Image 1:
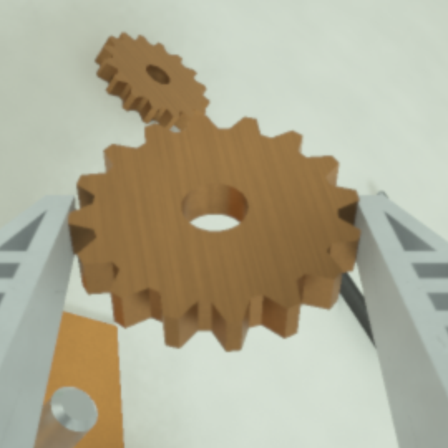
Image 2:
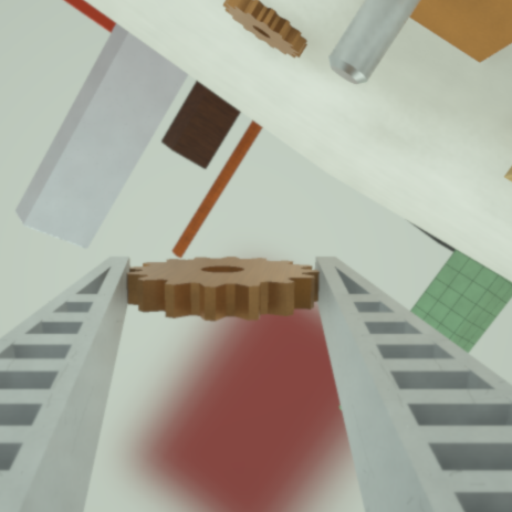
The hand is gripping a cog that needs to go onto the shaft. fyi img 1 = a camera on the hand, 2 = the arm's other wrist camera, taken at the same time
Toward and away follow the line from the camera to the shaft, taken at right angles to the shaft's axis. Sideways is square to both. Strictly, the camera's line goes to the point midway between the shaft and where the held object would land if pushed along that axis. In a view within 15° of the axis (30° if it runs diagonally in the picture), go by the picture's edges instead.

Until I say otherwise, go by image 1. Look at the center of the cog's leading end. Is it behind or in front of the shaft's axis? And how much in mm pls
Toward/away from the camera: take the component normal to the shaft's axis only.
0.4 mm behind

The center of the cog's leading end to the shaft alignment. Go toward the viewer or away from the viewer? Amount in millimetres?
0.4 mm toward

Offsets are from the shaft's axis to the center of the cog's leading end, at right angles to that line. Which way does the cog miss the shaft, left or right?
left

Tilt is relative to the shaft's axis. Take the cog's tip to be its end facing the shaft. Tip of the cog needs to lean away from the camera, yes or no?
No

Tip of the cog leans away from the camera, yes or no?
Yes

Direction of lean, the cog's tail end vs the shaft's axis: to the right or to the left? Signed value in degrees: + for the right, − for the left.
-26.2
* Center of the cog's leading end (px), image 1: (214, 237)
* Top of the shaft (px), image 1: (77, 404)
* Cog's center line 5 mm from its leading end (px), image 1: (214, 215)
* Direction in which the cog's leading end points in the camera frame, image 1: [0.00, 0.69, 0.73]
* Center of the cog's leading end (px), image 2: (222, 269)
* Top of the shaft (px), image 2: (344, 75)
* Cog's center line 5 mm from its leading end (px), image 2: (222, 289)
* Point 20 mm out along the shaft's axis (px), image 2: (293, 154)
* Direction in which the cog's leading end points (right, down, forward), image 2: [0.00, -0.98, -0.18]
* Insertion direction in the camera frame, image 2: [0.53, -0.82, -0.21]
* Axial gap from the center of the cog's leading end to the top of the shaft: 51.3 mm
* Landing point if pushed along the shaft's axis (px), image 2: (346, 77)
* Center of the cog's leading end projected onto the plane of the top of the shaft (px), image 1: (74, 400)

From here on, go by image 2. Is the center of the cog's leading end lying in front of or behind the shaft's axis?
Behind

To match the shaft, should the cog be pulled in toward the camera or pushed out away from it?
Pulled in
